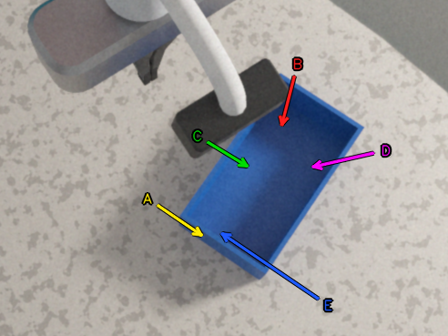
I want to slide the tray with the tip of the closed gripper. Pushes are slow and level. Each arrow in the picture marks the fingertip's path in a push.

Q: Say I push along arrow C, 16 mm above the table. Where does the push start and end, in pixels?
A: From (207, 142) to (246, 165)

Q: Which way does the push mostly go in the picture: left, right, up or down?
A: right

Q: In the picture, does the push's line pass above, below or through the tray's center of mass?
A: Through it

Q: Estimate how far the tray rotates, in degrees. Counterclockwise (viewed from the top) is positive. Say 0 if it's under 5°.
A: 0
